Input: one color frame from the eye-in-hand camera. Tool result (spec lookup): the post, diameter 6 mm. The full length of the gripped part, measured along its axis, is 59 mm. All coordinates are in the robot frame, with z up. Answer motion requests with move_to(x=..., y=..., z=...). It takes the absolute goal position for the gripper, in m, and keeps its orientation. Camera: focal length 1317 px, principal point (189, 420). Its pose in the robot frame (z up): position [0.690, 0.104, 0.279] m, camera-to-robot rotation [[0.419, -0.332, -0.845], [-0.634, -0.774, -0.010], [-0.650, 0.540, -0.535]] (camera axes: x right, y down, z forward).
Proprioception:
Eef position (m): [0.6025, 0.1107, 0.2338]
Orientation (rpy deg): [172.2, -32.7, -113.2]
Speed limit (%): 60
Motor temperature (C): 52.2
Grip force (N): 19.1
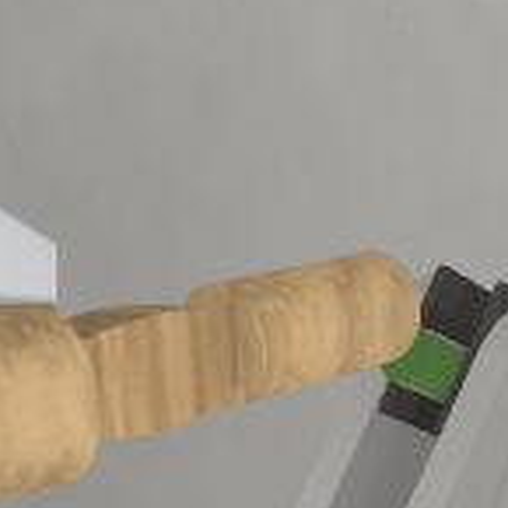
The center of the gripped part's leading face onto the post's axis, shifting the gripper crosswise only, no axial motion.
move_to(x=0.6020, y=0.1084, z=0.2360)
